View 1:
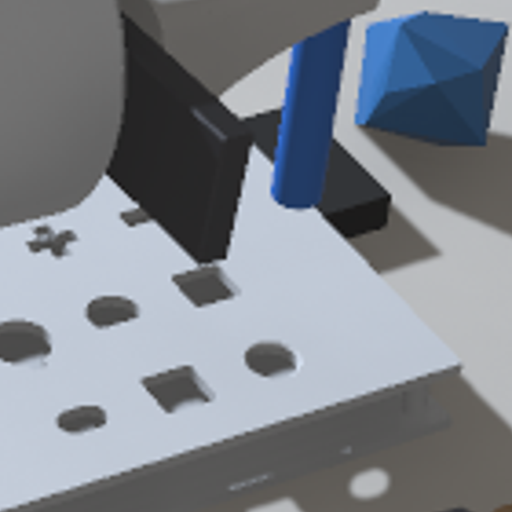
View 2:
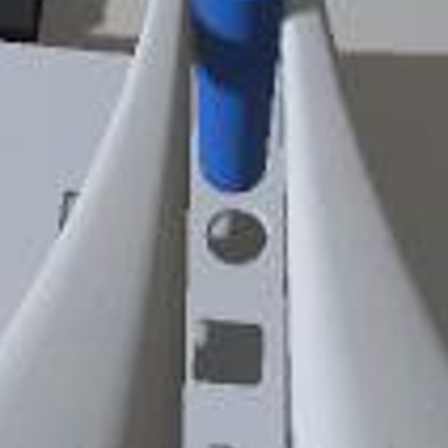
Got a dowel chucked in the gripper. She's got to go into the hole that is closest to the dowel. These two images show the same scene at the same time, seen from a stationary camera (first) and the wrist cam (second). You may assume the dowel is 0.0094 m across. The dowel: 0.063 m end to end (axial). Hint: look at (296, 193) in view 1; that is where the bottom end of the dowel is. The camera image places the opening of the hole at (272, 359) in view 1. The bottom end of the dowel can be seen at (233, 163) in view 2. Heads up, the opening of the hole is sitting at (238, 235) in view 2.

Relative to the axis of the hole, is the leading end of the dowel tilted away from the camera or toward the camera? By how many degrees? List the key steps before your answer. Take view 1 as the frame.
If it were straight, the dowel would be seen about 54° from end-on
It's seen about 53° from end-on
Its rear end leans 54 - 53 = 1° toward the camera, so its leading end points away from the camera
So: Away, 1 degree
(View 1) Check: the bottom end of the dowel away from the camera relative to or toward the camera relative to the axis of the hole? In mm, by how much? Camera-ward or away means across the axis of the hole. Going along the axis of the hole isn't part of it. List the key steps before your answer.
View 1: leading end at (296, 193), hole at (272, 359)
View 2: leading end at (233, 163), hole at (238, 235)
Let g be the gap along the axis, d the offset away from view 1's camera, and s the offset to the right in view 1
s ≈ 0.0 mm
In view 1 it looks 30.2 mm out along the axis: 0.78 g + 0.63 d = 30.2
In view 2 it looks -0.6 mm across the axis (right is positive): -0.74 d + 0.67 s = -0.6
Solving: g = 38.1 mm, d = 0.8 mm
So: Away, 0.8 mm
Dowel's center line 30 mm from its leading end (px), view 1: (318, 56)
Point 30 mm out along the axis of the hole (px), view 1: (290, 232)
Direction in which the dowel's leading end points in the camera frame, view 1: [-0.03, 0.70, 0.72]
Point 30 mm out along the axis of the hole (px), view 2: (237, 183)
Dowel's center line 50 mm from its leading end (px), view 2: (237, 13)
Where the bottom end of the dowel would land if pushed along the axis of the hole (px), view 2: (235, 232)
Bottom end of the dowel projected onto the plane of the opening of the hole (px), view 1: (273, 357)
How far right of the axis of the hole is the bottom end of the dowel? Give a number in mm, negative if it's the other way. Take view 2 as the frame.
-0.6
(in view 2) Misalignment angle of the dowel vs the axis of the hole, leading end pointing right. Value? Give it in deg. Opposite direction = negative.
-1
